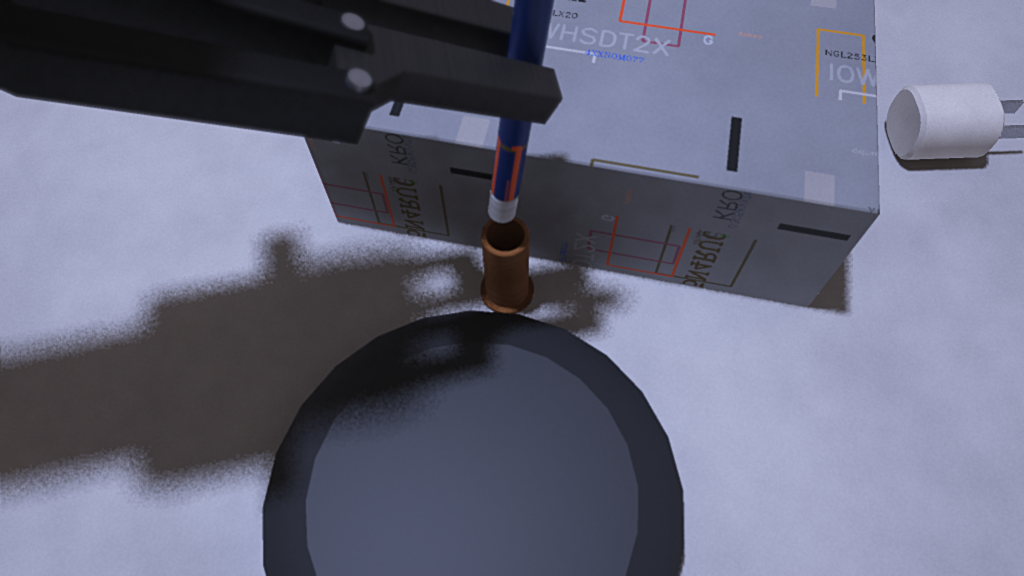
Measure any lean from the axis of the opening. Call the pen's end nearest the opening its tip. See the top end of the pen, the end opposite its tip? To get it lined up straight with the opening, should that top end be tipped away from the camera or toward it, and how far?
Toward the camera, 1.5 degrees.

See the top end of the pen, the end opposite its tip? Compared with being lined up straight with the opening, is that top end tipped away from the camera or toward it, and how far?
Away from the camera, 1.5 degrees.

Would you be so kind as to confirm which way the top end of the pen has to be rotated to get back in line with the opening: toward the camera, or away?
Toward

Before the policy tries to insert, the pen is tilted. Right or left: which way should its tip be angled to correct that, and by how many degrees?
Right, 6.5 degrees

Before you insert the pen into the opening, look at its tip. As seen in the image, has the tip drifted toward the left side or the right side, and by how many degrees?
The left side, 6.5 degrees

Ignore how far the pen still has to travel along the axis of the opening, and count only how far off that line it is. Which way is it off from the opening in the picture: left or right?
Left

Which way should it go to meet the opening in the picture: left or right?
Right
